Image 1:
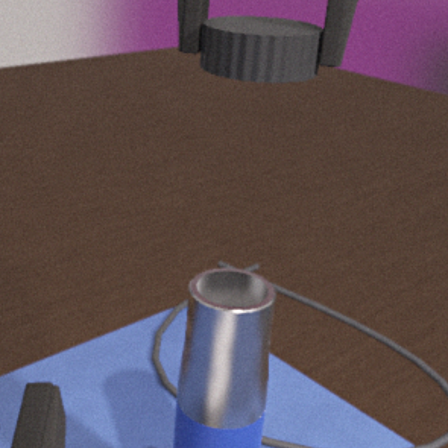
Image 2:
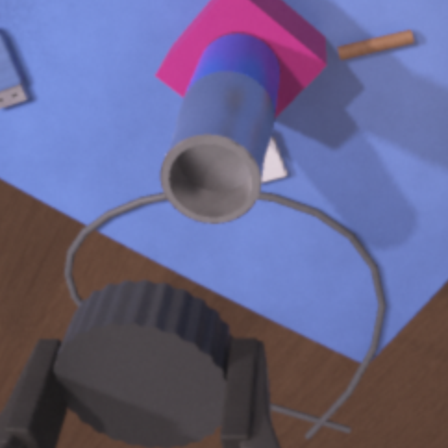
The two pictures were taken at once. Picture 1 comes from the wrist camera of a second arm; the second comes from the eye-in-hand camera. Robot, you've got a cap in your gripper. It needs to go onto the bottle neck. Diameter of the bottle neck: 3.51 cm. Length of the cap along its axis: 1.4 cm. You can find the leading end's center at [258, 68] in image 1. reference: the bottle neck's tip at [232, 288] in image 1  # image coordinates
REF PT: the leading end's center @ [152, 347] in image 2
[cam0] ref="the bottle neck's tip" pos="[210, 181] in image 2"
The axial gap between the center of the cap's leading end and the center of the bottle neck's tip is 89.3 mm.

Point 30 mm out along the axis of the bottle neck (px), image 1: [239, 220]
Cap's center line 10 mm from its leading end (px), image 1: [261, 38]
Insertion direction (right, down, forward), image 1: [-0.04, 0.90, 0.43]
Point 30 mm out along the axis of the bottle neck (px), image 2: [197, 229]
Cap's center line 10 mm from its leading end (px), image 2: [144, 377]
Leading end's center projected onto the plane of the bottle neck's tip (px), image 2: [202, 166]
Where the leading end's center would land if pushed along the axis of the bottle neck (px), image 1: [234, 296]

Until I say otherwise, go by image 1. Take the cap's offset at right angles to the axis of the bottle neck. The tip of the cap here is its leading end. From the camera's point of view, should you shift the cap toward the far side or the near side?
The far side

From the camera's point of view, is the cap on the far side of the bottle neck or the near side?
The near side

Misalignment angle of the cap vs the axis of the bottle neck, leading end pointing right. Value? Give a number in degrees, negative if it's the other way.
0
